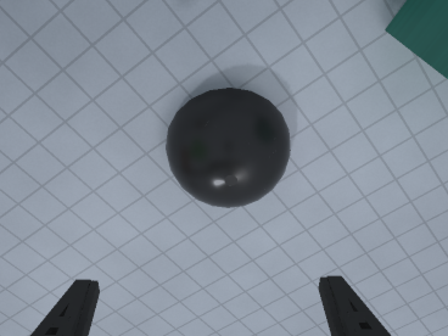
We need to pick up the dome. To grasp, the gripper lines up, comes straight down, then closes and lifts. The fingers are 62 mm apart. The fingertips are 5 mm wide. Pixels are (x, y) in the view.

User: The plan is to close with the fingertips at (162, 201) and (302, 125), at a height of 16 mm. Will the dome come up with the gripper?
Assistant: No
